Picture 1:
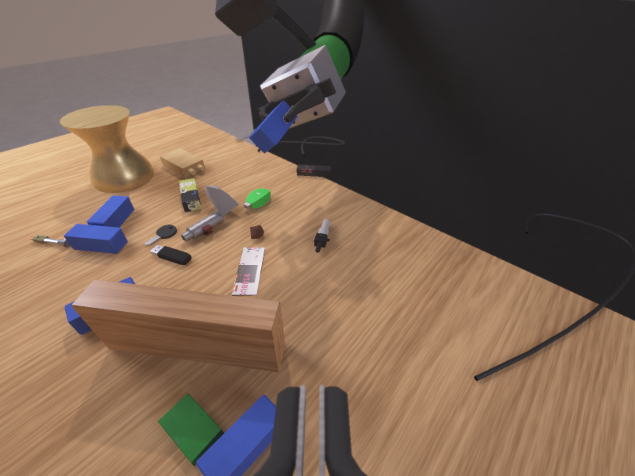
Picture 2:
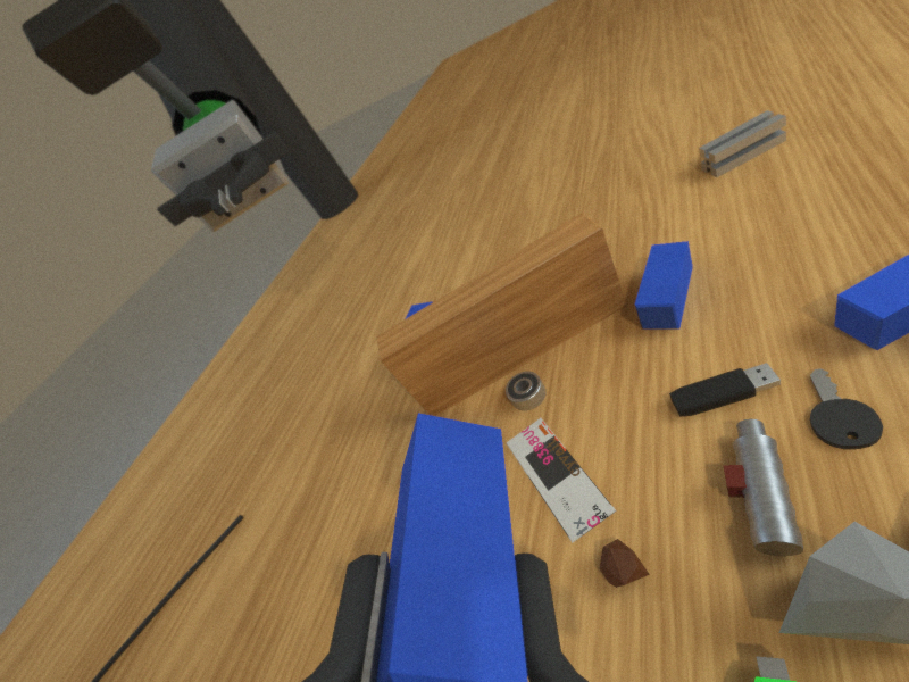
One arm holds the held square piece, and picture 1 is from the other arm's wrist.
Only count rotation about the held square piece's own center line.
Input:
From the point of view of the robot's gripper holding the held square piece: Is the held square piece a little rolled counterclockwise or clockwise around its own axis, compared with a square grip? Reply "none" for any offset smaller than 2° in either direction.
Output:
clockwise
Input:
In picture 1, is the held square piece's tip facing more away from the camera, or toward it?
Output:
toward
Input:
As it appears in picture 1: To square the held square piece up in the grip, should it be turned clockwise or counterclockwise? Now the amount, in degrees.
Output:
clockwise, 15.3°
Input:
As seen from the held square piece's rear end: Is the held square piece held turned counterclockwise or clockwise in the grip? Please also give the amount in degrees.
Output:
clockwise, 15.3°
